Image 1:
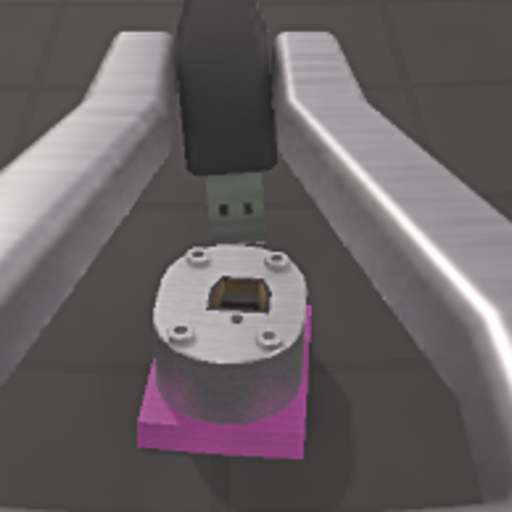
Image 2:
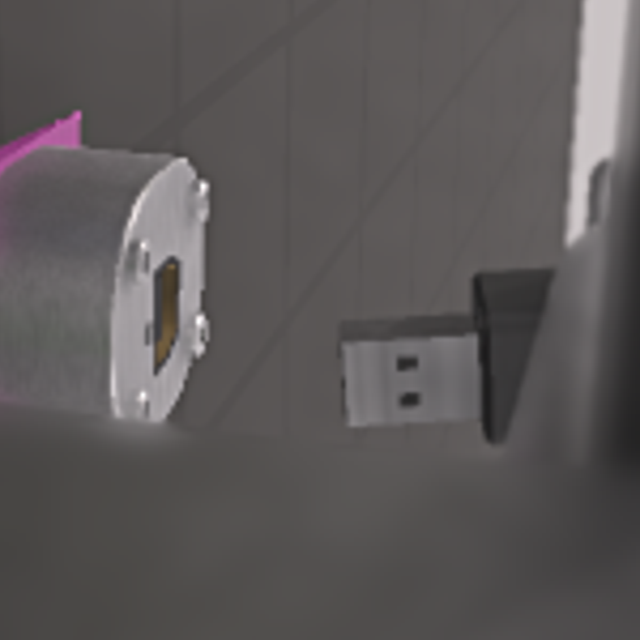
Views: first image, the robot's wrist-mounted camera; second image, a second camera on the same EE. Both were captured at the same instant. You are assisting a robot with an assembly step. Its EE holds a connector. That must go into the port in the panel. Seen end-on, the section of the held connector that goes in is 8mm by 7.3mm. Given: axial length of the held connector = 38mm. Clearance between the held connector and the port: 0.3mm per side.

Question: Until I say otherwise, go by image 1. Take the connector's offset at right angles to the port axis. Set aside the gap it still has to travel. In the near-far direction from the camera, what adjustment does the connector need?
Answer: Move it farther from the camera.
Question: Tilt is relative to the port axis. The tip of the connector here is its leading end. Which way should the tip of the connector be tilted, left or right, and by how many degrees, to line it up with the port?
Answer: Left, 5 degrees
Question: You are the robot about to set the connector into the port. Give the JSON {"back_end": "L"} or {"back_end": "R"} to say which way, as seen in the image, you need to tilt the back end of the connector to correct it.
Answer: {"back_end": "R"}
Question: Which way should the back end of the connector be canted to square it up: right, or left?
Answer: It should be canted right.
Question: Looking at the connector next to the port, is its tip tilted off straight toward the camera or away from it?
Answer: Its tip is tilted off toward the camera.
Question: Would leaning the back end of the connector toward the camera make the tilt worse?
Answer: No
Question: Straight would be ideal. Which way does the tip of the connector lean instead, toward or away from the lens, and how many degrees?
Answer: Toward the lens, 10°
